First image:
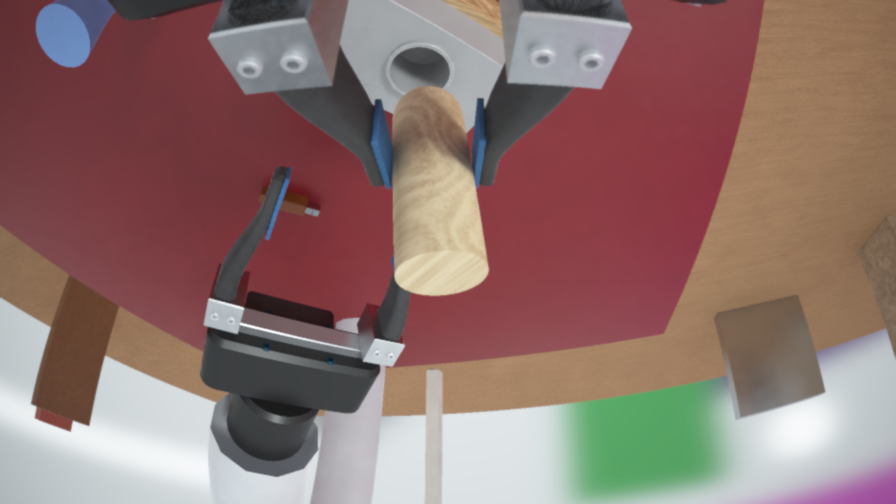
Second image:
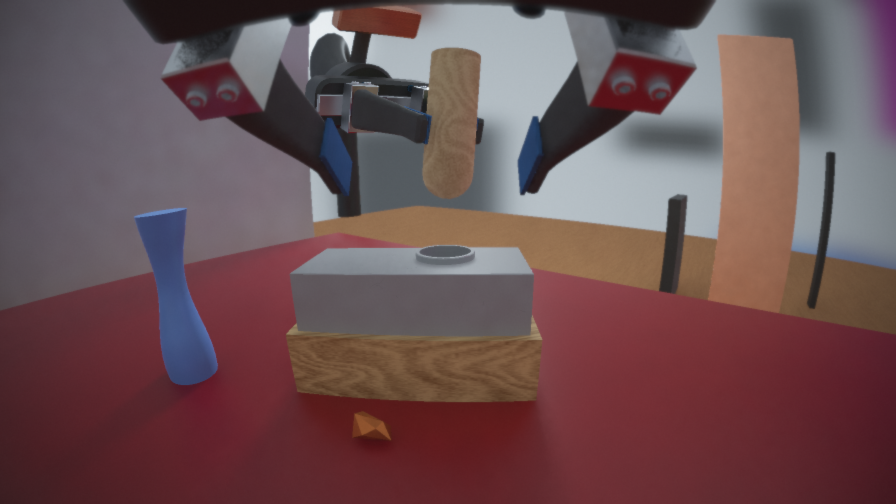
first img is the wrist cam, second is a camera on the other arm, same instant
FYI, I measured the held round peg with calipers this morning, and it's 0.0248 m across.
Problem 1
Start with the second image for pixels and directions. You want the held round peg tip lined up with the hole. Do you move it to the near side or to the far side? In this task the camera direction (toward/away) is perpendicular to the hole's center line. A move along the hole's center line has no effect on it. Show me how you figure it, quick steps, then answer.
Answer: The second image: tip at (446, 198), hole at (445, 251)
The first image: tip at (426, 99), hole at (419, 72)
Let g be the gap along the axis, d the offset away from the second image's camera, and s the offset to the right in the second image
s ≈ 0.9 mm
In the second image it looks 25.9 mm out along the axis: 0.97 g + 0.23 d = 25.9
In the first image it looks 10.0 mm out along the axis: 0.55 g - 0.75 d + 0.35 s = 10.0
Solving: g = 25.4 mm, d = 5.7 mm
Final answer: near side
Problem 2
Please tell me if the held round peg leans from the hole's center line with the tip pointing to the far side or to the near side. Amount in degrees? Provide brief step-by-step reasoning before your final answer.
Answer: If it were straight, the held round peg would be seen about 85° from end-on
It's seen about 86° from end-on
Its tail end leans 86 - 85 = 1° to the far side, so its tip points to the near side
Final answer: near side, 1°
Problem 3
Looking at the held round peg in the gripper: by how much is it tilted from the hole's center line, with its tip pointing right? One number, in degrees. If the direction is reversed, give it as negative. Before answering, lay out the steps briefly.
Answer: Tip at (446, 198)
50 mm back along its center line: (453, 98)
If it were straight, that would be at (444, 97)
The difference has a component of 8.7 px right
At about 2.05 px/mm, that's 8.7 / 2.05 = 4.2 mm
Its tail end leans asin(4.2 / 50) = 5° that way, so its tip points left
Final answer: -5
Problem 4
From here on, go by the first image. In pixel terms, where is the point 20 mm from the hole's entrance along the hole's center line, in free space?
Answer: (417, 100)
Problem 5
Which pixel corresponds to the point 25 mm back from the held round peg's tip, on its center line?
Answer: (430, 146)
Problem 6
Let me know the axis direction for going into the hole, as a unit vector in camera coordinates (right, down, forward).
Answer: [0.00, -0.85, 0.53]
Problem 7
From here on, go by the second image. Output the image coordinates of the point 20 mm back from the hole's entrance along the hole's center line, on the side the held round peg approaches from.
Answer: (444, 210)
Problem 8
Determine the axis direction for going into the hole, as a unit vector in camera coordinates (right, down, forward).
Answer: [0.02, 0.97, 0.23]
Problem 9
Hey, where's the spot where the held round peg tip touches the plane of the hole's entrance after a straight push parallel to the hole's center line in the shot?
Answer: (446, 248)
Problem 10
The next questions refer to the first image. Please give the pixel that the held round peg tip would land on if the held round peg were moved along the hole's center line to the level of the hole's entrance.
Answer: (428, 63)
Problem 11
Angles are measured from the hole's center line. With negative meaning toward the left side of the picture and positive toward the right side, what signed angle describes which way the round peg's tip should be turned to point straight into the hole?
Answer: +5°
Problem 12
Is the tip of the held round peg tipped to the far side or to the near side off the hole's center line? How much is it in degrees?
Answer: near side, 1°
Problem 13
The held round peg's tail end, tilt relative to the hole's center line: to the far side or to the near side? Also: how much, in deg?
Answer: far side, 1°
